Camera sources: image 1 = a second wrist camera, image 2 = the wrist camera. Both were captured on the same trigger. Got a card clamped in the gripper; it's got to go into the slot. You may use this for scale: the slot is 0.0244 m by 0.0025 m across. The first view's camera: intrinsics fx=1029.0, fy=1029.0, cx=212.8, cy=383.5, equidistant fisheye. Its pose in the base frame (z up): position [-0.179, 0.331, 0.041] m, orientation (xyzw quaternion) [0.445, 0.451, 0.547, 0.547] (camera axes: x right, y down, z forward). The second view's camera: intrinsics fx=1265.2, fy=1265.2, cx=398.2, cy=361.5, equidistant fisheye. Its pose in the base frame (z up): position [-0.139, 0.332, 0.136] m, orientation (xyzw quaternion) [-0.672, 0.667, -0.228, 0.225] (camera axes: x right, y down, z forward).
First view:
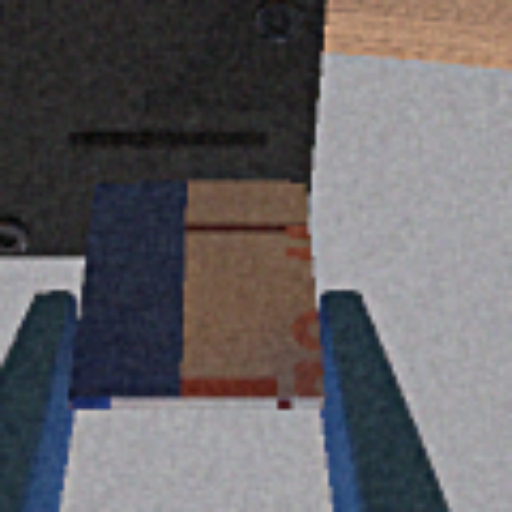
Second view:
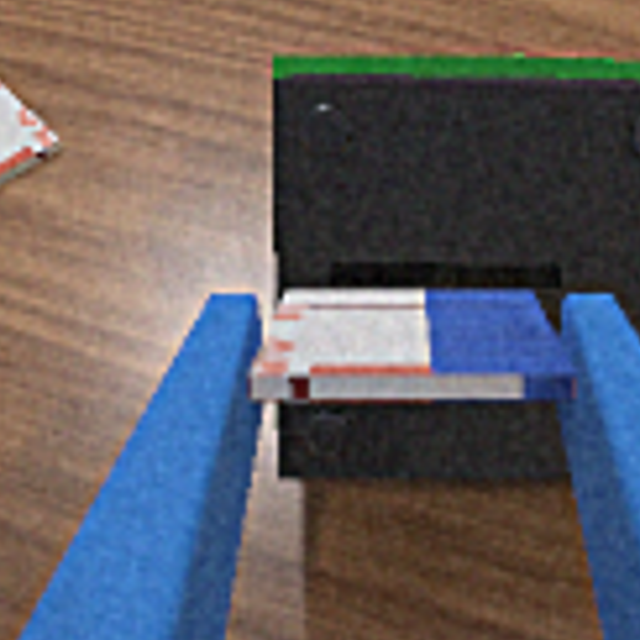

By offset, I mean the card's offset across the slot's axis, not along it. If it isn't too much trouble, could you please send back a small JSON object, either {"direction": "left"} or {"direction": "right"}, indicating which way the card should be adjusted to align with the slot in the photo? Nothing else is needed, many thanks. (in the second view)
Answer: {"direction": "right"}
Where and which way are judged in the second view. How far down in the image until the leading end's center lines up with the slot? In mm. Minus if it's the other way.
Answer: -0.7
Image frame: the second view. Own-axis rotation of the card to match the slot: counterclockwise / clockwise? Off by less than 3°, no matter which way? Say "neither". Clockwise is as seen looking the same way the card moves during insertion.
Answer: neither
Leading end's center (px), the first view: [200, 188]
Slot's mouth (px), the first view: [167, 138]
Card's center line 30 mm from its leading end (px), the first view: [197, 388]
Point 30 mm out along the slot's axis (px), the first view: [158, 313]
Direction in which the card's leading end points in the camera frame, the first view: [0.00, -0.76, 0.64]
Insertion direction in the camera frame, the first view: [0.00, -0.76, 0.64]
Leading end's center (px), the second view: [408, 301]
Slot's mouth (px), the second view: [446, 275]
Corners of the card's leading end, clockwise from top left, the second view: [286, 290], [531, 290], [531, 311], [286, 311]
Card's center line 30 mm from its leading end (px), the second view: [412, 380]
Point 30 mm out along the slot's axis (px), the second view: [460, 339]
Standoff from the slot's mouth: 10.6 mm
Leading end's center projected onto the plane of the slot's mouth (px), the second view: [408, 281]
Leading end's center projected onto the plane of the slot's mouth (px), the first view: [200, 134]
